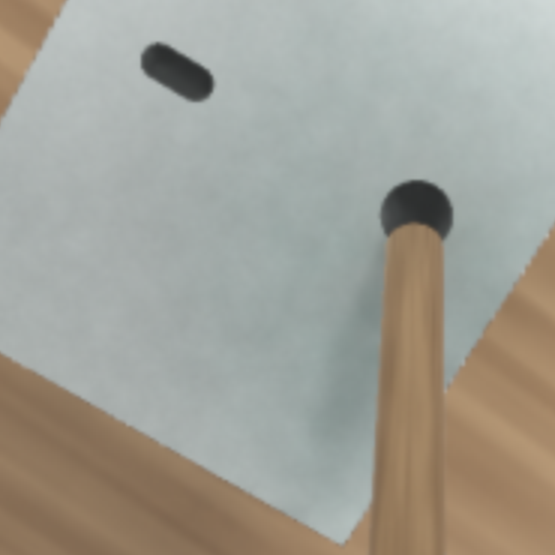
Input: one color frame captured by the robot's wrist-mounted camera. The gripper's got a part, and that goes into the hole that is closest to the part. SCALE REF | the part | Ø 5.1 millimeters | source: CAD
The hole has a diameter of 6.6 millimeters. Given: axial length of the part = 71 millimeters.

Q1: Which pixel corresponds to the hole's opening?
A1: (416, 216)

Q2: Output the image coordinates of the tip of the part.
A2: (414, 245)

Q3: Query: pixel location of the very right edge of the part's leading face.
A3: (443, 245)

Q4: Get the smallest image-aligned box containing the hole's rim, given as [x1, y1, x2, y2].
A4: [380, 180, 453, 251]

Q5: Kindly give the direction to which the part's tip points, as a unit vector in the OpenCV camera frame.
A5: [0.00, -0.53, 0.85]

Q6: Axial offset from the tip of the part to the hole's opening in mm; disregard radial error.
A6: Hard to tell from nearly end-on: about 0 to 7 mm. A look from the side would help.

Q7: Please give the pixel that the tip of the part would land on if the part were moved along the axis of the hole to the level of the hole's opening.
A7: (415, 239)

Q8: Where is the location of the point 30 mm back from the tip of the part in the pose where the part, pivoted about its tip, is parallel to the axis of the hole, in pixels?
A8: (400, 365)

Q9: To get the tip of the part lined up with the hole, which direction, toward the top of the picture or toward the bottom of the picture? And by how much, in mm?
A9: Up, 2.2 mm

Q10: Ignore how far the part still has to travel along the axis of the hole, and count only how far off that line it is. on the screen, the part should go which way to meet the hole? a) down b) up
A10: b

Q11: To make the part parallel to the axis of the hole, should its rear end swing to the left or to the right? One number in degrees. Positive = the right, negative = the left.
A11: -1

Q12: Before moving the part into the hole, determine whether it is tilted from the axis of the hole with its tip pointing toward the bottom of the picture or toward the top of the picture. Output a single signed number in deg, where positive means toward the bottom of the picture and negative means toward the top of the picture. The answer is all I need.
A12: -20

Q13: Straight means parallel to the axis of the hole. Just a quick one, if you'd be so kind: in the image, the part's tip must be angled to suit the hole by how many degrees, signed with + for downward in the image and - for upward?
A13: +20°

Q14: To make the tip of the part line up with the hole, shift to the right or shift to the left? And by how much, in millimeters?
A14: Right, 0.1 mm
